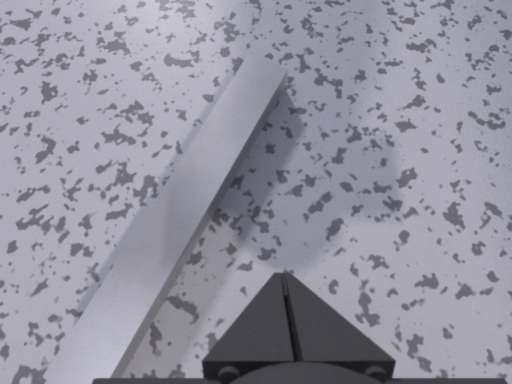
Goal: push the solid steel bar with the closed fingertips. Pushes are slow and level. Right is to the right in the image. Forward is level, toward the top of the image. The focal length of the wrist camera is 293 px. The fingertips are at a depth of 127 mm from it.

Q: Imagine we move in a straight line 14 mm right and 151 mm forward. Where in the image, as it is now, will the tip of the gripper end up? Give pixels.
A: [299, 14]

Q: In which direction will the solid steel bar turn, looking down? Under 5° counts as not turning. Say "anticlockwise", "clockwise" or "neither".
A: neither
